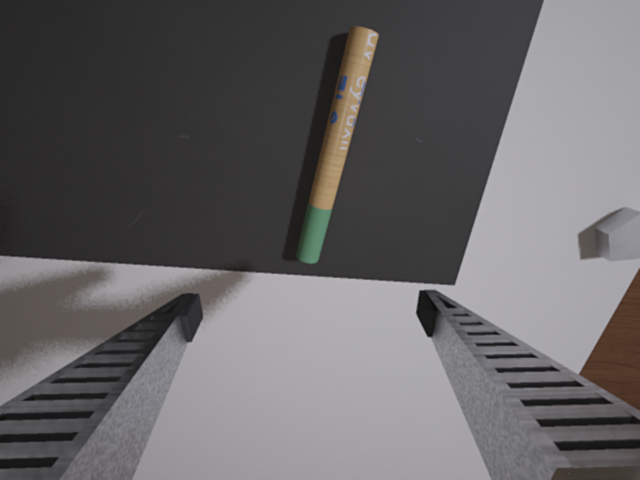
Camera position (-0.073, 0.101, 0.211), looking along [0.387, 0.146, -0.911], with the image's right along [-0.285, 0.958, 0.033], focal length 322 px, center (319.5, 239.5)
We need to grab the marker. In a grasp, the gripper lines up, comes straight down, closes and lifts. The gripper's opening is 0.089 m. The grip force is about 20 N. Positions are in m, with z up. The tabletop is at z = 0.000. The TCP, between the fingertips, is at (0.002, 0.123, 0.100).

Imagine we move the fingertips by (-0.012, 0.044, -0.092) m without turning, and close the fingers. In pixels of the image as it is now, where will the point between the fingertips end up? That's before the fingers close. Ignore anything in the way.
(377, 222)

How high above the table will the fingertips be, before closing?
0.008 m

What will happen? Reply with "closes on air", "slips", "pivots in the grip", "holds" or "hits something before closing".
hits something before closing
